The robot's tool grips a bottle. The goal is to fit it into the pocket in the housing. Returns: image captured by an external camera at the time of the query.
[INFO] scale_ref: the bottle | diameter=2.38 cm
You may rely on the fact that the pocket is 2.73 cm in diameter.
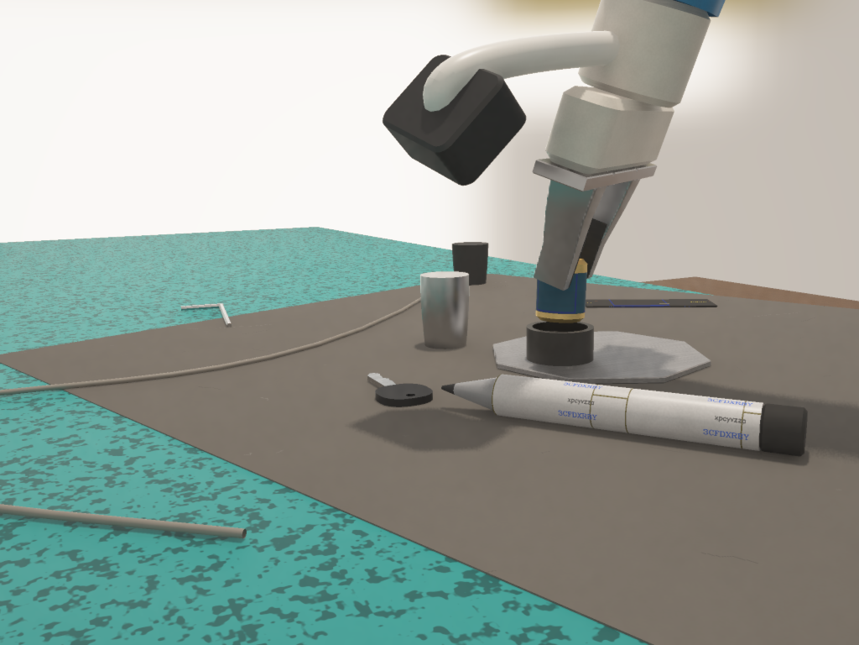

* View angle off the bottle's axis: 82.0 degrees
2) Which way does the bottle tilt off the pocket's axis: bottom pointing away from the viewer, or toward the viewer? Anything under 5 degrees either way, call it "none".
none
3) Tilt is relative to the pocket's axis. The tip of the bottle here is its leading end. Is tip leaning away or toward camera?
toward
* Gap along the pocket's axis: 3.3 mm
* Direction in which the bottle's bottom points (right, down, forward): [-0.02, 0.99, 0.14]
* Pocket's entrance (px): (559, 326)
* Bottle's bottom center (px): (559, 319)
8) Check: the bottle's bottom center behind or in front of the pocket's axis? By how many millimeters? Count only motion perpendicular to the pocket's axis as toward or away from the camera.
Unclear from this view: somewhere between 9.0 mm in front and 2.0 mm behind. I'd look again from closer, or from another side.
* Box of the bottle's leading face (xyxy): [539, 317, 580, 322]
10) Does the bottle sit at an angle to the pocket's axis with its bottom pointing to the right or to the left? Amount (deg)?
2.1 degrees left
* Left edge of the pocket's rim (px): (532, 326)
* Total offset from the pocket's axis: 0.1 mm
